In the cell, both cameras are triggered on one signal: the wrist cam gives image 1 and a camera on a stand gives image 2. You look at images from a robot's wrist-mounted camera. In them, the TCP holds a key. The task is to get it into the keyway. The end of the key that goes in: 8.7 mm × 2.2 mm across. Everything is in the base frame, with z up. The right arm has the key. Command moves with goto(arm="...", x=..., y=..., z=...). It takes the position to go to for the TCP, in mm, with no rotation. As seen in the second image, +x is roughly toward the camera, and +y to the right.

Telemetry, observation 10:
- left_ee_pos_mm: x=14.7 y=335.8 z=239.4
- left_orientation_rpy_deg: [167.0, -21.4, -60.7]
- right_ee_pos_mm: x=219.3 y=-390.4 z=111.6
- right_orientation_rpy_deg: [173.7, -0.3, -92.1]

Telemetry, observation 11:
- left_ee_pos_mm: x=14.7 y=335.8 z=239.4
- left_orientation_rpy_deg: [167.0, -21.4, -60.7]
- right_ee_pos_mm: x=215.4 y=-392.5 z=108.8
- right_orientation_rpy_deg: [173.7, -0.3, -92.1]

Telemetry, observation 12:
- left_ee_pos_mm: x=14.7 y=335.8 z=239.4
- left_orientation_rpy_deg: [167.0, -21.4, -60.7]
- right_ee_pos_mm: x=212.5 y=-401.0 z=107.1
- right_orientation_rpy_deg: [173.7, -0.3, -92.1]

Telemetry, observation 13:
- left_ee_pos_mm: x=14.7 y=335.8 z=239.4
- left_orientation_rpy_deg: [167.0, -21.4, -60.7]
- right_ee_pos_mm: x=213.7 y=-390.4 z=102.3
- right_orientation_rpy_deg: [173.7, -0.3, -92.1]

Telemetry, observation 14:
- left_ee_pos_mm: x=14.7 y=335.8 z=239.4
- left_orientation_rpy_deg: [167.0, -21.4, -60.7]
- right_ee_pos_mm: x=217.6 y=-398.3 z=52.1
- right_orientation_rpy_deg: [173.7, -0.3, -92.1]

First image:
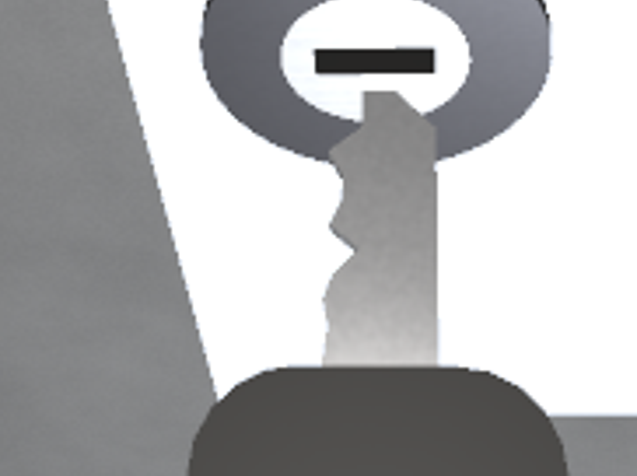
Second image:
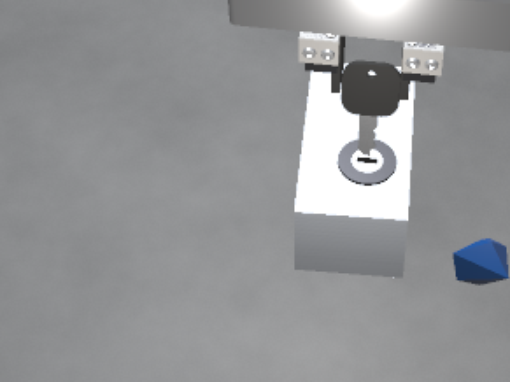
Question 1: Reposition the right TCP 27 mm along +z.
goto(arm="right", x=217.6, y=-398.3, z=79.1)
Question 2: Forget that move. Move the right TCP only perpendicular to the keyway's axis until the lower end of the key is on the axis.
goto(arm="right", x=219.9, y=-398.0, z=52.1)
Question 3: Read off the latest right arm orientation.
[173.7, -0.3, -92.1]
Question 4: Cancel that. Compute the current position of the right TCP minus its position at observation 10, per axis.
x=-1.7 y=-7.9 z=-59.5
